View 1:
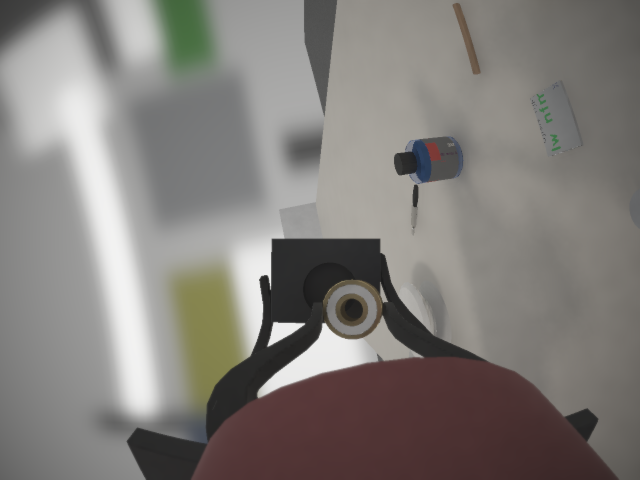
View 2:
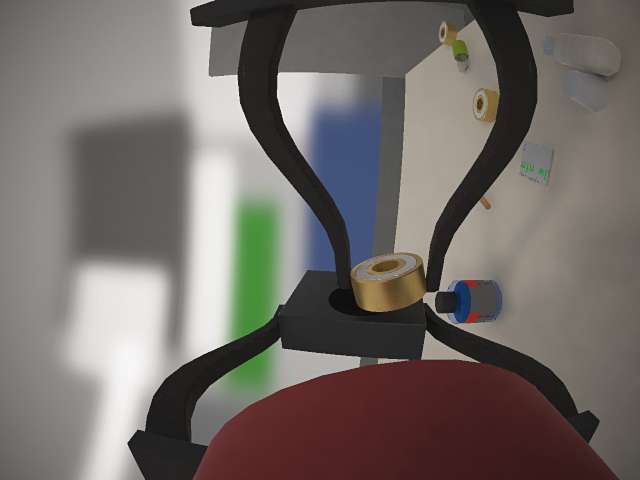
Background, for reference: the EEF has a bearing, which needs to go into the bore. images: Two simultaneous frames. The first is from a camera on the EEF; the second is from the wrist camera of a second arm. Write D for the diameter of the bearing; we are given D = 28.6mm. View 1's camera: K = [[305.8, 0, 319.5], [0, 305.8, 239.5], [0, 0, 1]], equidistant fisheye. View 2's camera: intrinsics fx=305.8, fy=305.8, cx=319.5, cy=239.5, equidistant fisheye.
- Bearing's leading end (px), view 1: (355, 308)
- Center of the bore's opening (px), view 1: (330, 289)
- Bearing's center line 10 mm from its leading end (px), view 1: (352, 309)
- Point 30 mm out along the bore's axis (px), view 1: (329, 293)
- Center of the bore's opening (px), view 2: (361, 298)
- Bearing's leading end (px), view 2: (391, 293)
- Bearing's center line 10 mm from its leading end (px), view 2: (386, 270)
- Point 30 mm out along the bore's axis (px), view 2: (361, 232)
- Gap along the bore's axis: 8 mm
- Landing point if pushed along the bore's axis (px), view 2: (390, 310)
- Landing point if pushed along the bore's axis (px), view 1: (354, 306)

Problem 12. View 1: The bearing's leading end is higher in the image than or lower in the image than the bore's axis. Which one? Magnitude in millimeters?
Lower, 9 mm

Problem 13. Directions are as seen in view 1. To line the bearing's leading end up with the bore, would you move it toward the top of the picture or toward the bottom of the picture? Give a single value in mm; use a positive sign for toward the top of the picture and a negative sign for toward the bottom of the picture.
9

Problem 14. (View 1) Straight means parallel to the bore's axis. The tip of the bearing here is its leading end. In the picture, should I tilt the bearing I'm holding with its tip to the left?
Yes

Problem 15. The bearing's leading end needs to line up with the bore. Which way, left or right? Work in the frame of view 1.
Left

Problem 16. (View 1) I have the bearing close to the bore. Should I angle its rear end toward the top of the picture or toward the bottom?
Bottom

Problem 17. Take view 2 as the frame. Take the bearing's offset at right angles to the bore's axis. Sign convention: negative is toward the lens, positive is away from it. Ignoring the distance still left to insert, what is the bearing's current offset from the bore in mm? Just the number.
-10

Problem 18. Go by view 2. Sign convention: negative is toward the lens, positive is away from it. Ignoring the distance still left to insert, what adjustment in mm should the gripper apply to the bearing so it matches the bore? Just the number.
10
